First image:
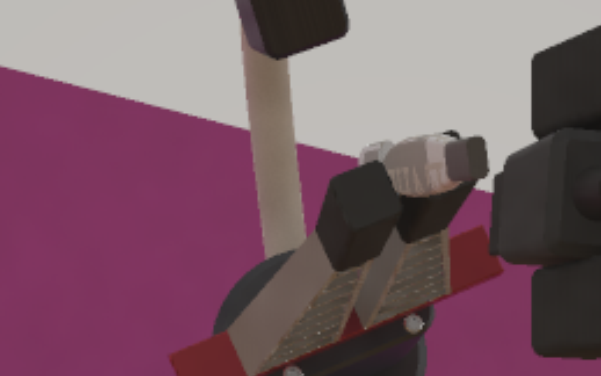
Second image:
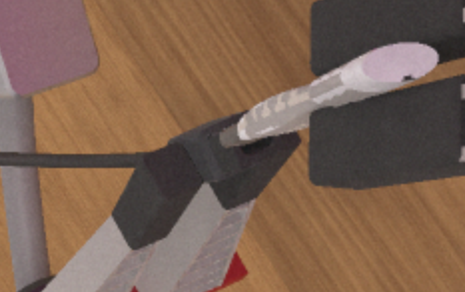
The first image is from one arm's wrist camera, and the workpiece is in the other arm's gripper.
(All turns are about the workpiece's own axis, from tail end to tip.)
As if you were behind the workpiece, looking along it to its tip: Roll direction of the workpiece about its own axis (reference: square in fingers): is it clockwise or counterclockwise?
Counterclockwise
